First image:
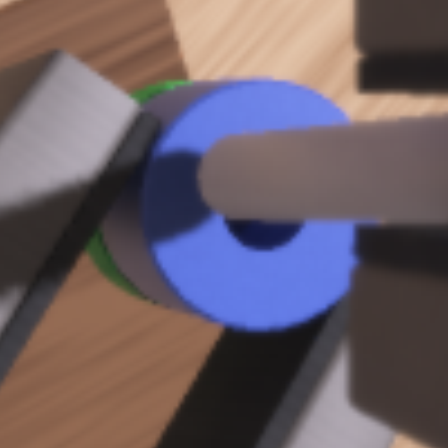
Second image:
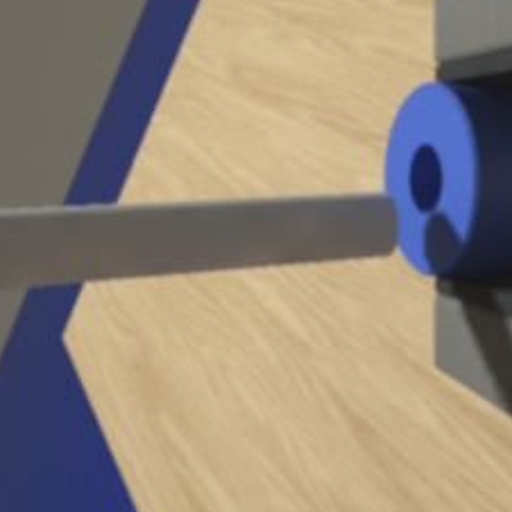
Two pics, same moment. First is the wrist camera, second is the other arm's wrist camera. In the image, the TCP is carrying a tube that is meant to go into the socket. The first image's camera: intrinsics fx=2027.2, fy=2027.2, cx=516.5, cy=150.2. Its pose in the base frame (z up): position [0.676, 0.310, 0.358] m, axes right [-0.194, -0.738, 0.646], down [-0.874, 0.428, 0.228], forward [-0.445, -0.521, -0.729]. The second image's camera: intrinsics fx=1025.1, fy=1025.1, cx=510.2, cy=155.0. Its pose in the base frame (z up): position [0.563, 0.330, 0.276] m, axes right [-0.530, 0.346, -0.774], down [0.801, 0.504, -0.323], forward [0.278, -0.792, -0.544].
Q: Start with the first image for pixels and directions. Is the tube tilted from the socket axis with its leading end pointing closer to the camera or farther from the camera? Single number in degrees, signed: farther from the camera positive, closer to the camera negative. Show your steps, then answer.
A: If it were straight, the tube would be seen about 19° from end-on
It's seen about 19° from end-on
Its tail end leans 19 - 19 = 0°
Answer: 0
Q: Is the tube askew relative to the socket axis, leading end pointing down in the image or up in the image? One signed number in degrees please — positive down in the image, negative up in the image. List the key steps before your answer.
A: Leading end at x=239, y=176
30 mm back along its center line: x=383, y=171
If it were straight, that would be at x=387, y=193
The difference has a component of 21.4 px up in the image
At about 14.8 px/mm, that's 21.4 / 14.8 = 1.4 mm
Its tail end leans asin(1.4 / 30) = 3° that way, so its leading end points down in the image
Answer: 3
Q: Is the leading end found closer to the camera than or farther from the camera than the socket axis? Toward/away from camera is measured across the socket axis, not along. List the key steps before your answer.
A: The first image: leading end at x=239, y=176, socket at x=265, y=205
The second image: leading end at x=385, y=223, socket at x=425, y=179
Let g be the gap along the axis, d the offset away from the first image's camera, and s the offset downward in the first image
s ≈ -2.0 mm
In the first image it looks -2.4 mm out along the axis: 0.34 g + 0.94 d + 0.02 s = -2.4
In the second image it looks 4.3 mm out along the axis: 0.88 g + 0.2 d - 0.43 s = 4.3
Solving: g = 4.9 mm, d = -4.3 mm
Answer: Closer
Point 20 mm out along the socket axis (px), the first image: x=356, y=218
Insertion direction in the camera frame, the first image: [-0.45, -0.02, 0.89]
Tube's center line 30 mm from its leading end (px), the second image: x=83, y=244
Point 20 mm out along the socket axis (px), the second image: x=245, y=180
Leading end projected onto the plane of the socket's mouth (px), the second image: x=425, y=222
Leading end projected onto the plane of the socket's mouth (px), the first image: x=220, y=174
